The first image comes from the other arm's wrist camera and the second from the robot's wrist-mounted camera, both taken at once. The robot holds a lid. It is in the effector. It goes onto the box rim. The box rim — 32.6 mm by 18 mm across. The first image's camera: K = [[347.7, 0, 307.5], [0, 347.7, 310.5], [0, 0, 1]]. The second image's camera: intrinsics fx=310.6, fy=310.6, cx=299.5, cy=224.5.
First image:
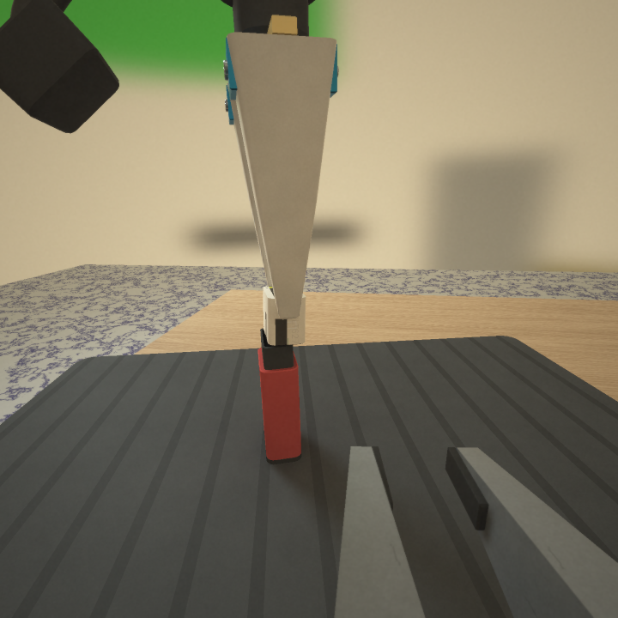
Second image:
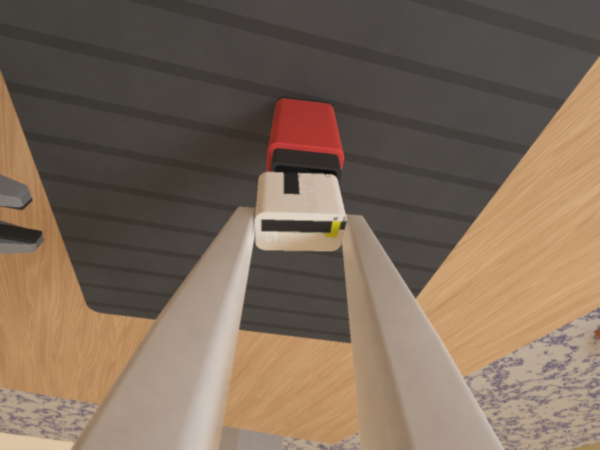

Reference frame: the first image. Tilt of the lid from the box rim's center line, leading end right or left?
Left
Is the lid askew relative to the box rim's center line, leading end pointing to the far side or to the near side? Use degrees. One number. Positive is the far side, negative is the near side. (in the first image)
-3
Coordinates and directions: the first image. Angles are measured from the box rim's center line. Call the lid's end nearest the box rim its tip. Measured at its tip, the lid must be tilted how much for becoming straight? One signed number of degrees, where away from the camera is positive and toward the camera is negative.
+3°
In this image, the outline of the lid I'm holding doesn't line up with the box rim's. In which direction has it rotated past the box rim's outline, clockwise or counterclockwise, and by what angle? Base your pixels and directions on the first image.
Counterclockwise, 2°.
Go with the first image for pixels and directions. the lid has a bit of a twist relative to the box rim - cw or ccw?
ccw
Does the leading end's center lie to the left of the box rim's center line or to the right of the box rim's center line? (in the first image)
Right
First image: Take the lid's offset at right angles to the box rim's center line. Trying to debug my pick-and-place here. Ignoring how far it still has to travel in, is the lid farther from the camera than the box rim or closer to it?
Closer
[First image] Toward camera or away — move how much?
2.6 mm away from the camera.
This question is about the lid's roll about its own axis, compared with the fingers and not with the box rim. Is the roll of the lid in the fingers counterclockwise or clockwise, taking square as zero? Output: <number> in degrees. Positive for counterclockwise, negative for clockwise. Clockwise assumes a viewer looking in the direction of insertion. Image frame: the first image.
0
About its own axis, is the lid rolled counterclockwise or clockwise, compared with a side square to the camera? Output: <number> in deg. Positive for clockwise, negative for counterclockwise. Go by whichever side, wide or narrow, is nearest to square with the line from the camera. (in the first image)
-8
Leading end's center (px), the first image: (283, 334)
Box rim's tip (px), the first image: (275, 336)
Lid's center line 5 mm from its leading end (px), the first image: (283, 327)
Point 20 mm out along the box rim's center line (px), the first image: (273, 306)
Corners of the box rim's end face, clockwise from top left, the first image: (260, 328), (286, 326), (293, 345), (262, 348)
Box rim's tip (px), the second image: (304, 182)
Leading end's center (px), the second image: (297, 192)
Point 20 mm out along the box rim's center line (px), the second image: (305, 208)
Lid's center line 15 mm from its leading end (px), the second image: (298, 213)
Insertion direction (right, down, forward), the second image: [0.00, -0.64, 0.77]
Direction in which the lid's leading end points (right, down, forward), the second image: [-0.05, -0.69, 0.72]
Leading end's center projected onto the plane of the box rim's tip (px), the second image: (297, 189)
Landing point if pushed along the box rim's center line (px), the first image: (283, 337)
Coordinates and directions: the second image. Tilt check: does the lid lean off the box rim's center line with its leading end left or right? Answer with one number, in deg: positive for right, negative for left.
-3
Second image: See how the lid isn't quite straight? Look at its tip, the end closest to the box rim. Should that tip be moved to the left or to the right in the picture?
Right
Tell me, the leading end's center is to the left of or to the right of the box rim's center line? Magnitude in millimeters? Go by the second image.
3.4 mm left
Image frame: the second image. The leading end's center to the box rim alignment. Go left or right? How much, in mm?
3.4 mm right
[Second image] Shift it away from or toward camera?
Toward
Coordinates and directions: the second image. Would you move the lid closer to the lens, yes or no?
Yes
